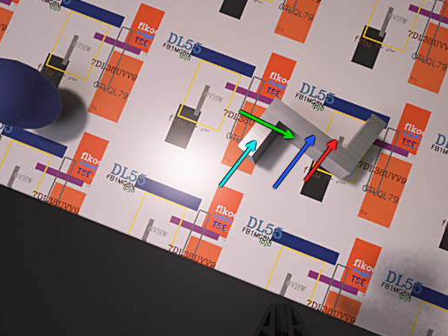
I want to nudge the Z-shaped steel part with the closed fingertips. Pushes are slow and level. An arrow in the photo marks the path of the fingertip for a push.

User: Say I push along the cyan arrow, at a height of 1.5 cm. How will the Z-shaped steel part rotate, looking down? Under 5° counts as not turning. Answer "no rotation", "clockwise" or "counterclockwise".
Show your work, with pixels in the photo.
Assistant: The push goes from [220, 185] to [254, 142].
In the photo, it goes mostly up.
The center of mass is at [310, 141].
The push's line passes left of the center of mass.
Pushing up, left of the center of mass, turns it clockwise.
Answer: clockwise
